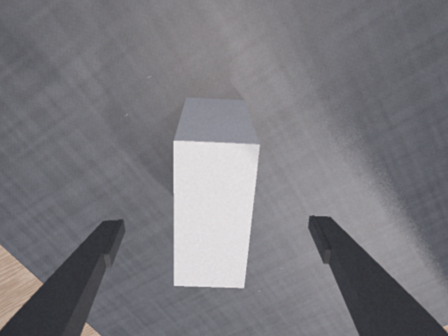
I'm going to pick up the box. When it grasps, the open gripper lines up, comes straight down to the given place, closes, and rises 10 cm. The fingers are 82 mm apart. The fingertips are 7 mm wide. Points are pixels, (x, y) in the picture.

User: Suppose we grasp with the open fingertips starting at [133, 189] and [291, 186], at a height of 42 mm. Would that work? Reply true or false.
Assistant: true
